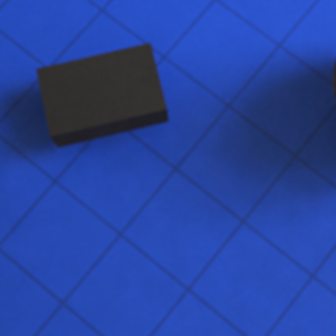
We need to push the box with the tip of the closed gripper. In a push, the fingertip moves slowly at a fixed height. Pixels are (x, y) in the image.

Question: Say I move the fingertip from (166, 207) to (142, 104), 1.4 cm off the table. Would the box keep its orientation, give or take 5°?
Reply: No.
